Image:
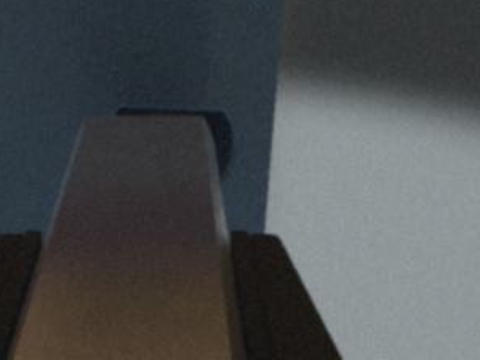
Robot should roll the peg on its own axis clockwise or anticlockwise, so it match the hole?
clockwise
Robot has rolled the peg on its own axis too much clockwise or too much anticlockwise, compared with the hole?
anticlockwise
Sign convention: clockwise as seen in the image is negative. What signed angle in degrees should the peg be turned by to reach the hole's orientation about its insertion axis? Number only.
-2
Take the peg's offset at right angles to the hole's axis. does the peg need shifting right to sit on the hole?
yes
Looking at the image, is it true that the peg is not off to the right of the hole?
Yes
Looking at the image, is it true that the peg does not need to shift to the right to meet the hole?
No
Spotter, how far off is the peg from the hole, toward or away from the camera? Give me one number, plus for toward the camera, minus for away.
+5.5 mm
